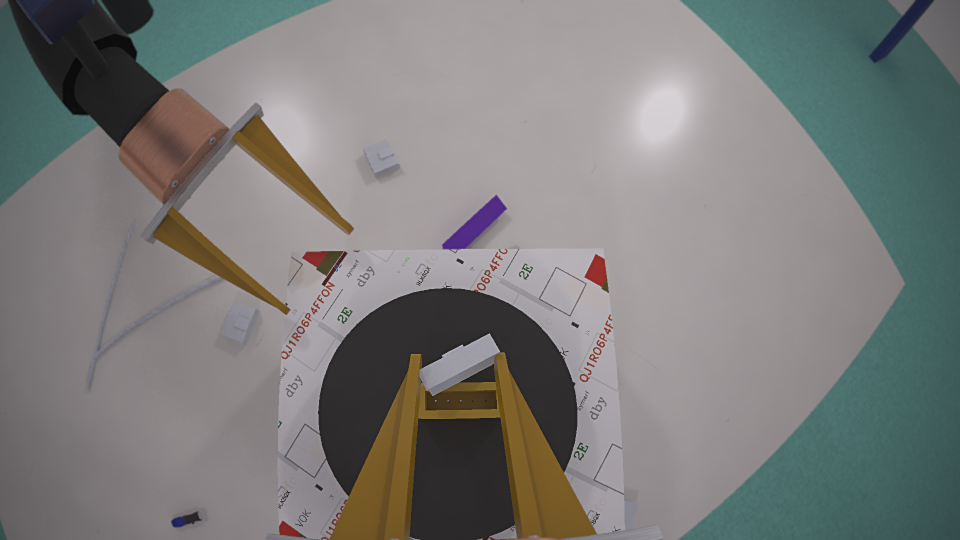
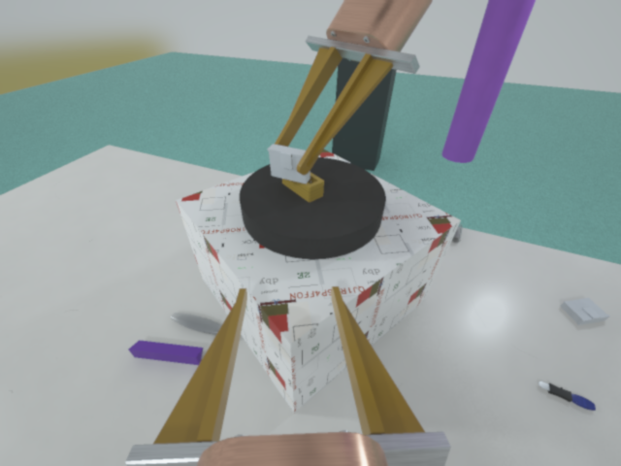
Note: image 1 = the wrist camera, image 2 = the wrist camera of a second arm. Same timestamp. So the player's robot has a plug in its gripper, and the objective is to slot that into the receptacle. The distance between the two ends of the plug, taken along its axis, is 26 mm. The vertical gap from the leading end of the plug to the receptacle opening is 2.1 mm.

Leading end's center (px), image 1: (459, 372)
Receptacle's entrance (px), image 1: (460, 400)
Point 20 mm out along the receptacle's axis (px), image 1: (461, 397)
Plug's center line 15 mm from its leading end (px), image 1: (458, 366)
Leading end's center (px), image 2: (290, 177)
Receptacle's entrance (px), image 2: (302, 174)
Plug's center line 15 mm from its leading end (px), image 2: (289, 162)
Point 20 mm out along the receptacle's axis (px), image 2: (302, 153)
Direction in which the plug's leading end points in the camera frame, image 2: [0.03, 0.72, 0.69]
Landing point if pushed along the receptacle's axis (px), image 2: (290, 179)
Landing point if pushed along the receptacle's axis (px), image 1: (459, 372)
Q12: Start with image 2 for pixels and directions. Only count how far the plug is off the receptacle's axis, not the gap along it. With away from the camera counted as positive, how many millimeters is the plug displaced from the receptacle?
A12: -8 mm
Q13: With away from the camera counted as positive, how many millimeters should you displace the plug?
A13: 8 mm
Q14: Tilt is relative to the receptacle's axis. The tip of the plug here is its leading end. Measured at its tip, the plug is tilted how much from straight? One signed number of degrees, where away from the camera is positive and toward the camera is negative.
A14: +3°
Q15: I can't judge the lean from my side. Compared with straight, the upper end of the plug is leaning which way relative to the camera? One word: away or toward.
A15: toward
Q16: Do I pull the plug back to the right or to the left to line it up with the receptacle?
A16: right
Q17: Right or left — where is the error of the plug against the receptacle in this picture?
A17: Left
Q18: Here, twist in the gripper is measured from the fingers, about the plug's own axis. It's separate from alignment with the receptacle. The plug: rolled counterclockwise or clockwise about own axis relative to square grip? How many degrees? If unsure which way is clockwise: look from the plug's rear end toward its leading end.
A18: 27 degrees counterclockwise
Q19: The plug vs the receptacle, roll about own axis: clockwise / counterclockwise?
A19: Counterclockwise
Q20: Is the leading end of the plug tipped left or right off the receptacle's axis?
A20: Right
